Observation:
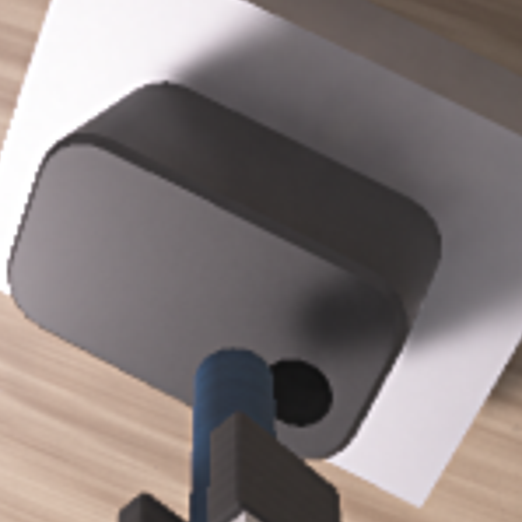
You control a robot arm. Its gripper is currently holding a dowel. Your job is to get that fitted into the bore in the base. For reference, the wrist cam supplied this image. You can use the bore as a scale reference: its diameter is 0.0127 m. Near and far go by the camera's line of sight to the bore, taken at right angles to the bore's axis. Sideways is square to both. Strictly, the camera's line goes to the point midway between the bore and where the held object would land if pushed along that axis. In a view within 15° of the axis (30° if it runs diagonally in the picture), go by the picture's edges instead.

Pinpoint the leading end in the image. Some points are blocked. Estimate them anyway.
(233,379)
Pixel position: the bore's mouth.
(295,393)
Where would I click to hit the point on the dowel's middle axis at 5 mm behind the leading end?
(234,396)
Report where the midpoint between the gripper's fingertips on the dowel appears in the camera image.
(227,501)
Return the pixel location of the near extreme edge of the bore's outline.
(313,365)
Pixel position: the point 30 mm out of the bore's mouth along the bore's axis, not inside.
(242,485)
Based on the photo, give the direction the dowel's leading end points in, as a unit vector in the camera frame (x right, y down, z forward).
[0.00, -0.49, 0.87]
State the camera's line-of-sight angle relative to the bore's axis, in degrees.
31°
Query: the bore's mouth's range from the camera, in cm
21.0 cm
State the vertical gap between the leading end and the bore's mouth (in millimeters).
11.0 mm
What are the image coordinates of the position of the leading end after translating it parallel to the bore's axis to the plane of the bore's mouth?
(253,349)
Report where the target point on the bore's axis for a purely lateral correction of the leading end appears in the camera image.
(277,424)
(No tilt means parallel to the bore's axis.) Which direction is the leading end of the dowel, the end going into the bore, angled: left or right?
left
